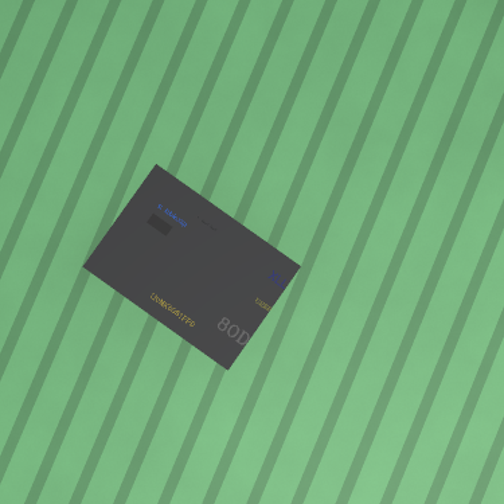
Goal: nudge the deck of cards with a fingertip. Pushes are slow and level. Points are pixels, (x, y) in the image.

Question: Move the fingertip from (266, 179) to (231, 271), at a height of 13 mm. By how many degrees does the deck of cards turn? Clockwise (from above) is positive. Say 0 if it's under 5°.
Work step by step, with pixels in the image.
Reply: In the image, it goes mostly down.
The center of mass is at (192, 265).
The push's line passes right of the center of mass.
Pushing down, right of the center of mass, turns it clockwise.
Answer: 29
